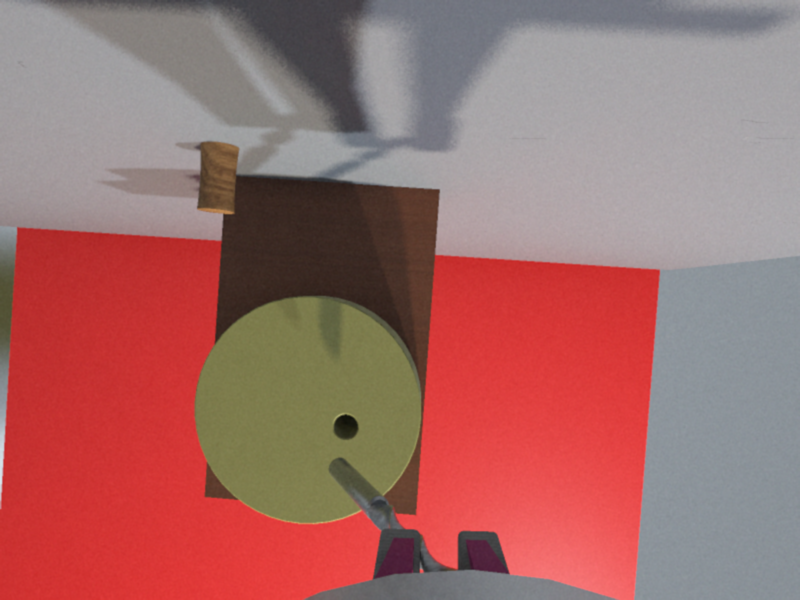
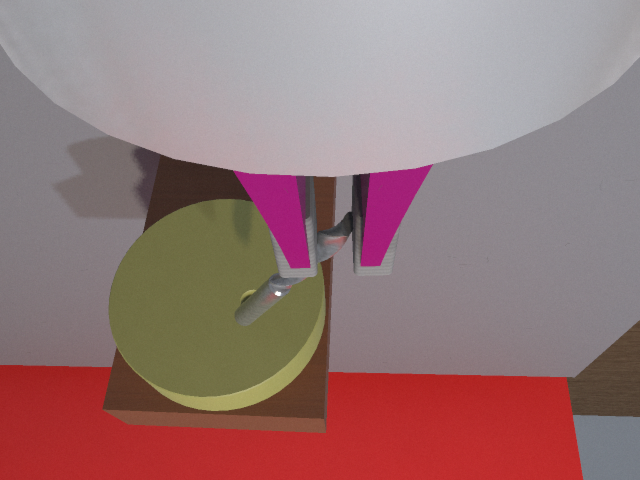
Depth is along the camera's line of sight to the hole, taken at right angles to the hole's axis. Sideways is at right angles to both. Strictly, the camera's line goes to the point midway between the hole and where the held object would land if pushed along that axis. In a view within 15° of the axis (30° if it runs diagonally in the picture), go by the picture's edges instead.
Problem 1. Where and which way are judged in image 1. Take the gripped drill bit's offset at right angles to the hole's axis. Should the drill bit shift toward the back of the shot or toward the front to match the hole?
Toward the front
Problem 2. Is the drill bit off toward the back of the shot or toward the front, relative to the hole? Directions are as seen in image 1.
Toward the back
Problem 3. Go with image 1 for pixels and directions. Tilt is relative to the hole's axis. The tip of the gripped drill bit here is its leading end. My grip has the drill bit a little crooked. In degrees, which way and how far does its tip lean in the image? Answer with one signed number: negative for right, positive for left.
26°
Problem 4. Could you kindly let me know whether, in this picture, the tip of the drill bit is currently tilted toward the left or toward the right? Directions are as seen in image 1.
The tip is tilted toward the left.
